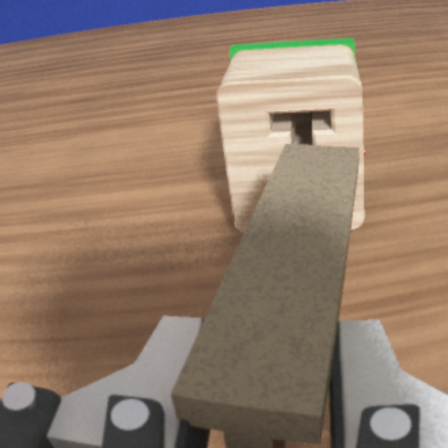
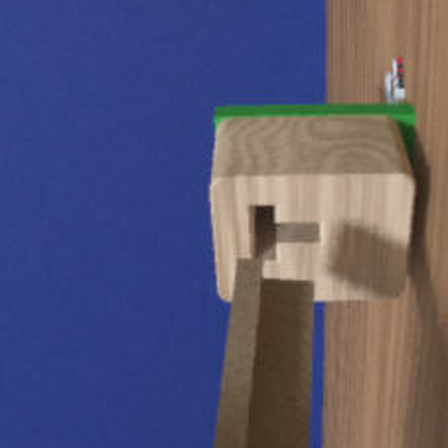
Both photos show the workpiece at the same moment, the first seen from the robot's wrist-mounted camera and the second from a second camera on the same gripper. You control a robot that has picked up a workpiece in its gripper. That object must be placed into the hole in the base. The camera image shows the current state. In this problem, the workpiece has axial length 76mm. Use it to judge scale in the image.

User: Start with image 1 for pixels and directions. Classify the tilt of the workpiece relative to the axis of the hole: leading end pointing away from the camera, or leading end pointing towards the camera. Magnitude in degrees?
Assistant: away, 4°
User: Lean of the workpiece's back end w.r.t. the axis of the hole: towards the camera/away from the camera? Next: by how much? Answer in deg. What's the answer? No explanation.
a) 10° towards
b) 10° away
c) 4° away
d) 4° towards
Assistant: d
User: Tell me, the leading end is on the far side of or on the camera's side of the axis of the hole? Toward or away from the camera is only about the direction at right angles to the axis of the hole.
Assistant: camera's side
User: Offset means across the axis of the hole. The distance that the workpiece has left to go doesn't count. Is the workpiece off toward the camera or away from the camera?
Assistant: toward the camera
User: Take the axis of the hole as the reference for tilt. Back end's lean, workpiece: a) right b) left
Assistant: b
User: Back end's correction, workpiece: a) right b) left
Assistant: a
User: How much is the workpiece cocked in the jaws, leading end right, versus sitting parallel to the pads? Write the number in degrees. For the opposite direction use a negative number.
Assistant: 8
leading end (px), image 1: [321, 179]
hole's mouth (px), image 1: [301, 141]
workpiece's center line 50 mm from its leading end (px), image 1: [285, 316]
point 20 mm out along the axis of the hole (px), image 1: [300, 175]
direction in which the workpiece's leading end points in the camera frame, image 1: [0.13, -0.34, 0.93]
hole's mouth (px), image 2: [287, 235]
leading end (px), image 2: [275, 287]
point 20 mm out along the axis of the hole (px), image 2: [288, 284]
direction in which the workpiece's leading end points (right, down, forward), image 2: [0.07, -0.72, 0.69]
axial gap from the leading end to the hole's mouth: 28 mm
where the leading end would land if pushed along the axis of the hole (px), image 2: [274, 218]
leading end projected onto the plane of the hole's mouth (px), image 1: [320, 130]
